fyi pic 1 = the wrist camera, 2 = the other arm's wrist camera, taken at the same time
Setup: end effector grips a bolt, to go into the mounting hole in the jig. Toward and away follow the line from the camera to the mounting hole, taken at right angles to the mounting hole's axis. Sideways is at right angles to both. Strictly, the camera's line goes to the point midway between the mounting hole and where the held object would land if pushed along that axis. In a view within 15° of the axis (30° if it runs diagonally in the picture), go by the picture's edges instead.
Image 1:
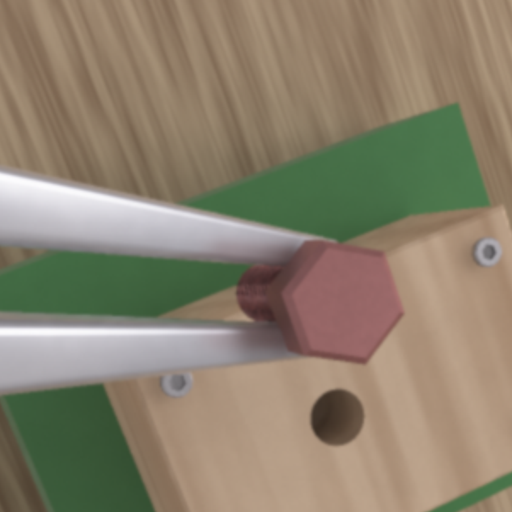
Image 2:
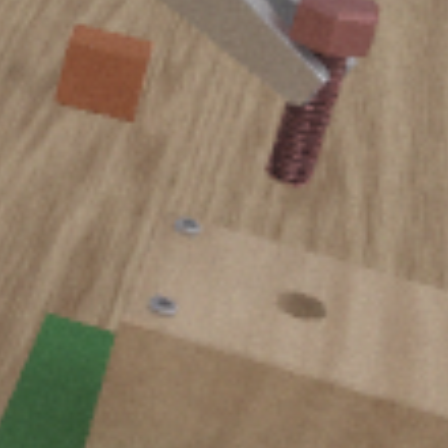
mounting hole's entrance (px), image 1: (337, 417)
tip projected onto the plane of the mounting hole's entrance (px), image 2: (270, 231)
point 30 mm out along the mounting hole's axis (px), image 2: (356, 137)
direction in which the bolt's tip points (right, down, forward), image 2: [-0.14, 0.86, 0.49]
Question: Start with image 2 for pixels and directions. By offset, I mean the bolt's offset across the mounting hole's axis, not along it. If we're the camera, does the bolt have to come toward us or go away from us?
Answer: toward us
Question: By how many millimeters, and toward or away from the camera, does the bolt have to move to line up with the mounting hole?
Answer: 22.0 mm toward the camera.
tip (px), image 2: (287, 175)
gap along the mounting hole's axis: 11.0 mm
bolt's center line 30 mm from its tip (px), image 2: (338, 11)
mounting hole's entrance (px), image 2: (300, 305)
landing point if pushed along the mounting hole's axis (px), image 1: (241, 291)
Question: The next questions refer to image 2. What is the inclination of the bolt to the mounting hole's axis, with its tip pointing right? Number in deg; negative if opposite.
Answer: 0
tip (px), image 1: (263, 292)
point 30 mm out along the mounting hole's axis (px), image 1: (420, 445)
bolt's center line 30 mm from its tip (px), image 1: (340, 302)
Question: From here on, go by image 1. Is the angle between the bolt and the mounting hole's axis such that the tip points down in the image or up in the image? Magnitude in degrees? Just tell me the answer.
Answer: up, 1°
